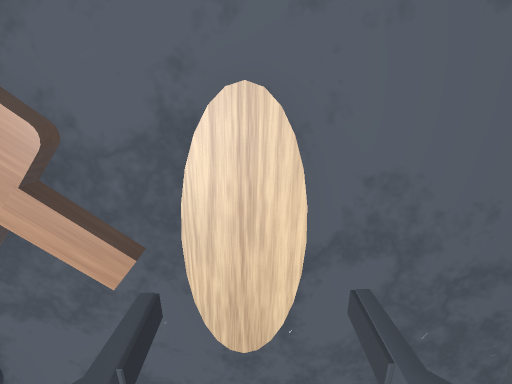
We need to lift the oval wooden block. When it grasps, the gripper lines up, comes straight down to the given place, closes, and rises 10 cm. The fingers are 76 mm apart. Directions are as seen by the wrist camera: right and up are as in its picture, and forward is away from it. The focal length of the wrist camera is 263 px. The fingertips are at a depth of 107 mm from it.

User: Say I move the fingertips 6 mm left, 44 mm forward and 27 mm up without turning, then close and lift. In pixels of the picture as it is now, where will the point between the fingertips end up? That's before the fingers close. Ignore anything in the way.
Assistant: [245, 223]

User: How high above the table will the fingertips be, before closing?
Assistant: 8 mm

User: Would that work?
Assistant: Yes.
